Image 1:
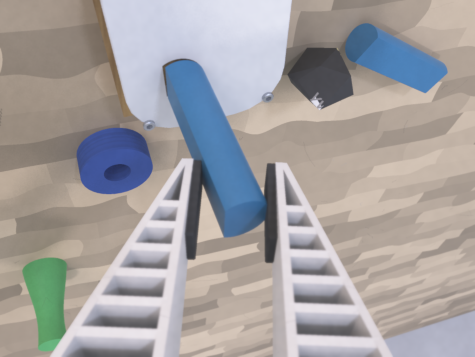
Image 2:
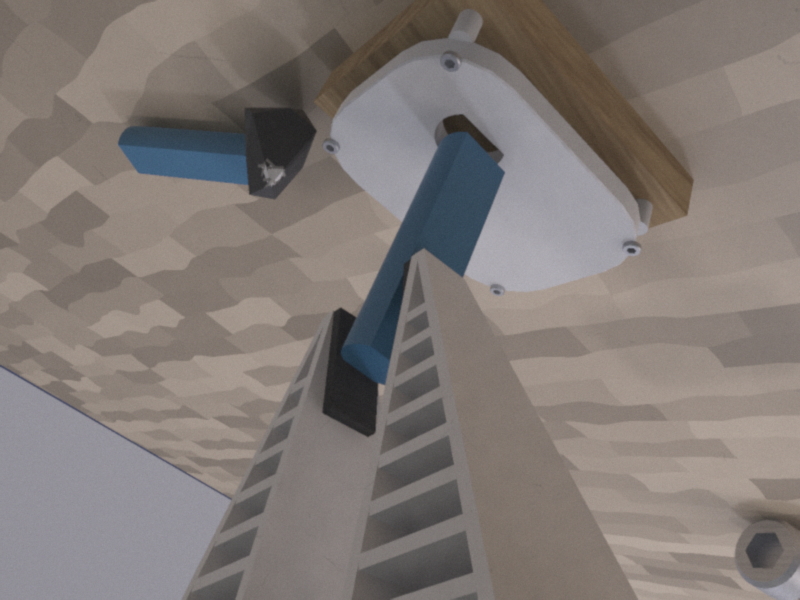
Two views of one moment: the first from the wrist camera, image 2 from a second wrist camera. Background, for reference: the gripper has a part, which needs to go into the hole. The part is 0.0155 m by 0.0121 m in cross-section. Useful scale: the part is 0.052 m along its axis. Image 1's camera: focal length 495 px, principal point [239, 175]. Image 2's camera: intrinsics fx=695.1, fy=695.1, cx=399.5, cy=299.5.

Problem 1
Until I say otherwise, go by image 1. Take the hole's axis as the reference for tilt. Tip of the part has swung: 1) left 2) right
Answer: 1

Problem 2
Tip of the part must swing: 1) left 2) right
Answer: 2

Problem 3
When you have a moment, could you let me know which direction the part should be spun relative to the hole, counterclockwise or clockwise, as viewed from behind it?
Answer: Counterclockwise

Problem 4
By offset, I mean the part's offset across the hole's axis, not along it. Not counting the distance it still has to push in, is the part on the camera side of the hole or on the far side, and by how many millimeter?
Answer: On the camera side, 2.0 mm.
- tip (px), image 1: [180, 80]
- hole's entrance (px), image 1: [178, 78]
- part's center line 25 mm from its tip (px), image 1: [206, 140]
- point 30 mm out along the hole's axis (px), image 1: [205, 151]
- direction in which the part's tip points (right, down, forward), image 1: [-0.35, -0.77, 0.54]
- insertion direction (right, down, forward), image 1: [-0.31, -0.78, 0.54]
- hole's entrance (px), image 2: [469, 143]
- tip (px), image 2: [471, 159]
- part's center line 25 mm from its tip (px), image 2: [432, 249]
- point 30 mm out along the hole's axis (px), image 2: [424, 249]
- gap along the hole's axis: 3.0 mm
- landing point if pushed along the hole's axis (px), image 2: [475, 149]
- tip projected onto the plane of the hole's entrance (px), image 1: [178, 73]

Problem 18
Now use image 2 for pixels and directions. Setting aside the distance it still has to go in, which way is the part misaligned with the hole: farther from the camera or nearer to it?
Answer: Farther

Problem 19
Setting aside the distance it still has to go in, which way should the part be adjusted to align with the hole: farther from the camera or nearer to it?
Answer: Nearer

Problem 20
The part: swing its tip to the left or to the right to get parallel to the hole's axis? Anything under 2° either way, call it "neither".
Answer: neither
